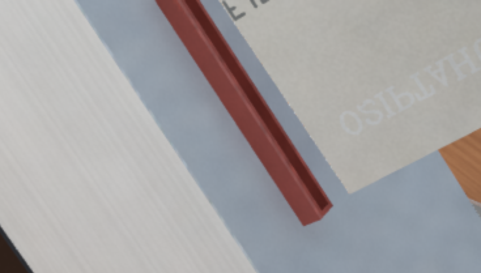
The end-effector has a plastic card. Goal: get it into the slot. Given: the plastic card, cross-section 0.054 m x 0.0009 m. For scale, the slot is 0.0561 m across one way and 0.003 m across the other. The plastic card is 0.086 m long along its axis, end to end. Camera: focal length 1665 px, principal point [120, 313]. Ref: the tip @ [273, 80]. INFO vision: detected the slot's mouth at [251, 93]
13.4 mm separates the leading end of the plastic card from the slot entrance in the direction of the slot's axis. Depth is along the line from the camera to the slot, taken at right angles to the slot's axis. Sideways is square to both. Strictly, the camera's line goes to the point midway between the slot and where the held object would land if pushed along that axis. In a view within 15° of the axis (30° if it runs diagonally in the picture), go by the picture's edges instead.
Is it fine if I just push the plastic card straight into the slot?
Not yet. Tilt the plastic card's back end 4 degrees down in the image and 14 degrees towards the camera, pivoting on its tip. Move the plastic card 8 mm away from the camera. Then slide it straight in.

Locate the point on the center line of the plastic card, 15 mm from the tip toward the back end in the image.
[336, 44]

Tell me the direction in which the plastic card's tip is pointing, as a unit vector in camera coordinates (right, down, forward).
[-0.74, 0.37, 0.57]

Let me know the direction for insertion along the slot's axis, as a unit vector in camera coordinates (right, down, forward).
[-0.63, 0.23, 0.74]

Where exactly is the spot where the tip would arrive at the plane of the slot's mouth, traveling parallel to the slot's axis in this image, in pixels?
[226, 103]

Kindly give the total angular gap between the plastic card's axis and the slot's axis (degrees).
14 degrees
